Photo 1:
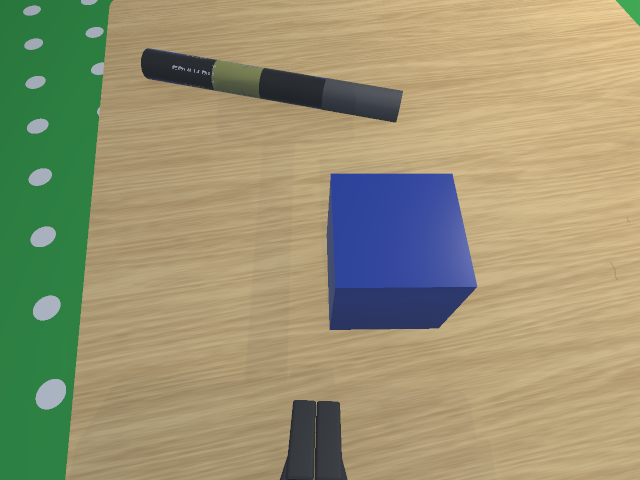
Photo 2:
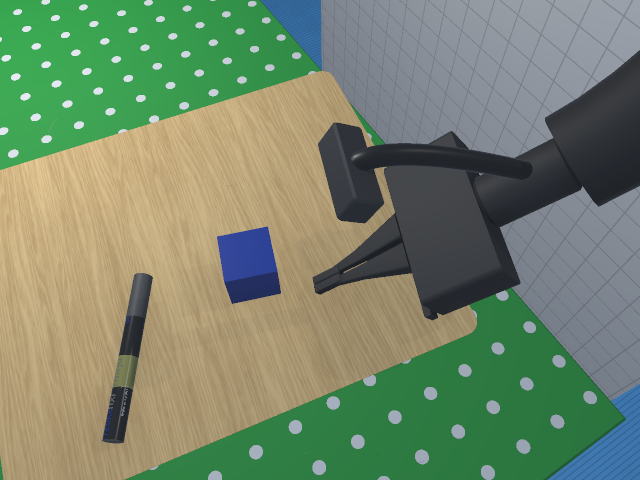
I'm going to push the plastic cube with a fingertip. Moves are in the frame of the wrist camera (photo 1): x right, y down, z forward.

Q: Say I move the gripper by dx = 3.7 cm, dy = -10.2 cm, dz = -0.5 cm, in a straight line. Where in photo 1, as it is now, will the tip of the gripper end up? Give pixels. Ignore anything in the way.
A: (430, 100)

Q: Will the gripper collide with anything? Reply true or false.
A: true

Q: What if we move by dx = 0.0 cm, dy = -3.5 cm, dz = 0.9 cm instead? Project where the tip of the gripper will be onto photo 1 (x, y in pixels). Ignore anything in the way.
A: (316, 301)

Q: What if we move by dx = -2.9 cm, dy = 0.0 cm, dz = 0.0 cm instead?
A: (231, 408)

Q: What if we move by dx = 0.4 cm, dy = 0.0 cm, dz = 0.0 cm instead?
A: (326, 408)

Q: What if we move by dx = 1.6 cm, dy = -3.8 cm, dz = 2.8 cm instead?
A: (355, 286)

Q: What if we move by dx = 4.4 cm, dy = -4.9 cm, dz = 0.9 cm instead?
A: (438, 260)
